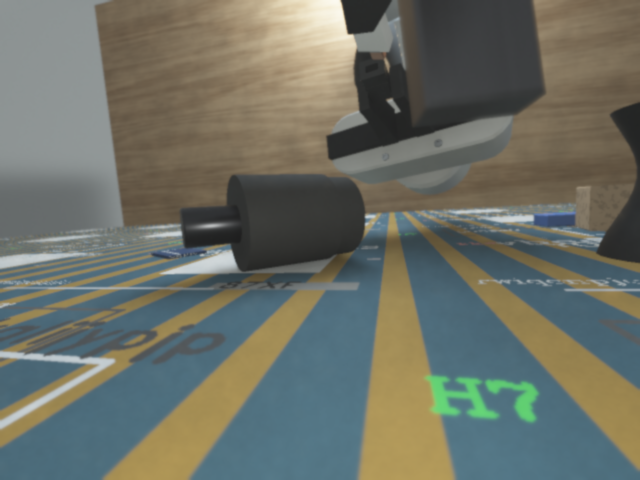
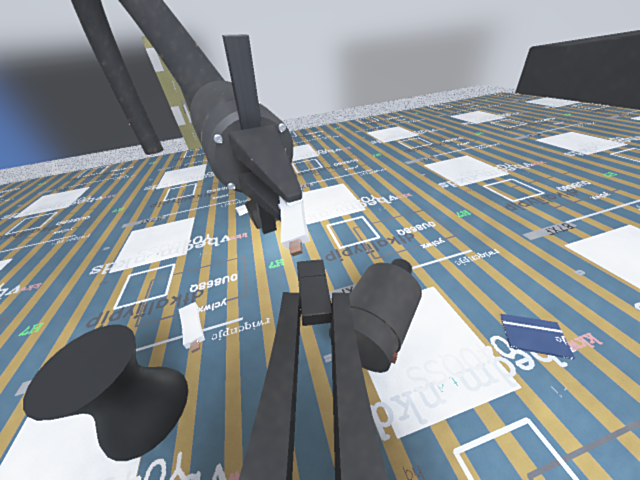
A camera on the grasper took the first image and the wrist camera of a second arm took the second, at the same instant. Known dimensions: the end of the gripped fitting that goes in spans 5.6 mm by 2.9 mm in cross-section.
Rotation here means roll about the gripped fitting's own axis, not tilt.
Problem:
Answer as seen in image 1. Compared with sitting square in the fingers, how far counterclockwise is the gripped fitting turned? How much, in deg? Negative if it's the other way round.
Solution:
-22
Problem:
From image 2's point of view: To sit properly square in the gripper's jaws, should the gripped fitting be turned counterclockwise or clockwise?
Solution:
clockwise
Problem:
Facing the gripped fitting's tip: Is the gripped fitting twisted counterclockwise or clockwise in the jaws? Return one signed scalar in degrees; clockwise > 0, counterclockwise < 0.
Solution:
-22
